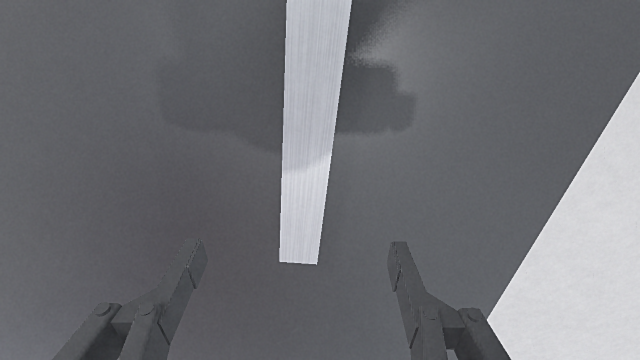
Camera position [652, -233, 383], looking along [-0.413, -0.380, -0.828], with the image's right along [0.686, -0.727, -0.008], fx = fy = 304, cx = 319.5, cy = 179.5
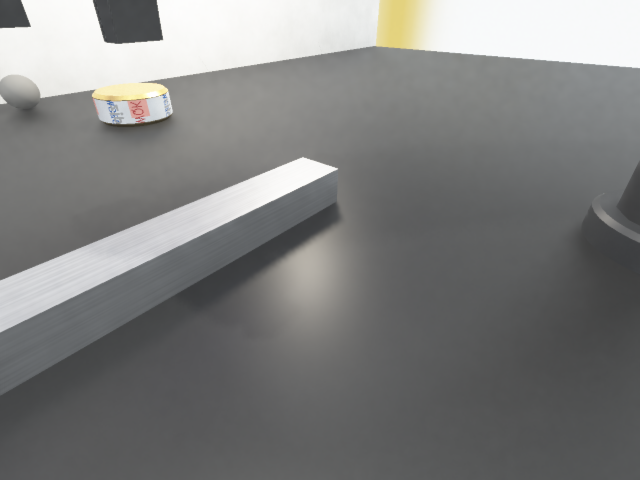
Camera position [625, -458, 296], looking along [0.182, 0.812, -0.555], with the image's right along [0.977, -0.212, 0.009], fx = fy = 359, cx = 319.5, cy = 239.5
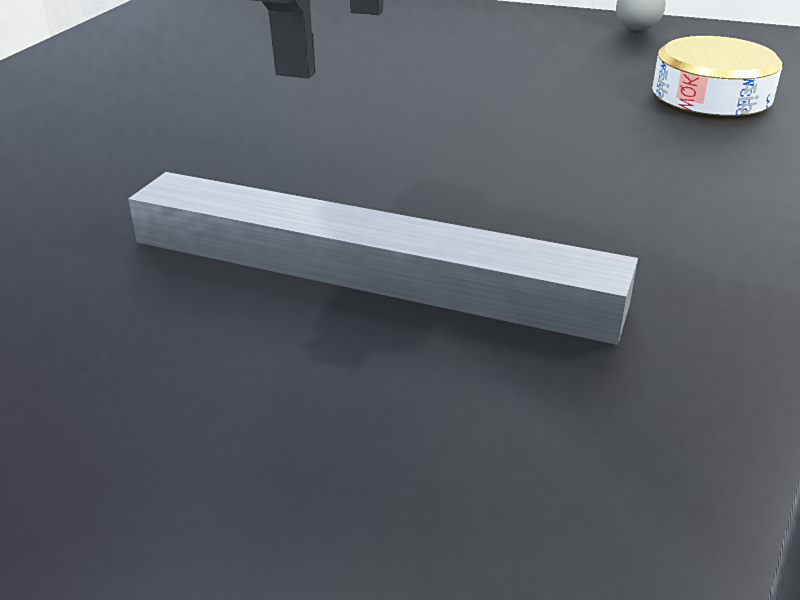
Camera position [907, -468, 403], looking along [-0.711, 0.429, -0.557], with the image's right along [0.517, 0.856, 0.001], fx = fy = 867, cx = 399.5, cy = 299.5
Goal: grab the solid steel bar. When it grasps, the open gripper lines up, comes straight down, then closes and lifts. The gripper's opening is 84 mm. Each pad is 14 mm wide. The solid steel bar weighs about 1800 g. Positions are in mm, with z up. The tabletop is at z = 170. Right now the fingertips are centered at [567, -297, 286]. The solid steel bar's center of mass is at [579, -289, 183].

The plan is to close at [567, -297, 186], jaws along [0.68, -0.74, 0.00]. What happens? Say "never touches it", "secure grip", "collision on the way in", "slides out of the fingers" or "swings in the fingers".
swings in the fingers
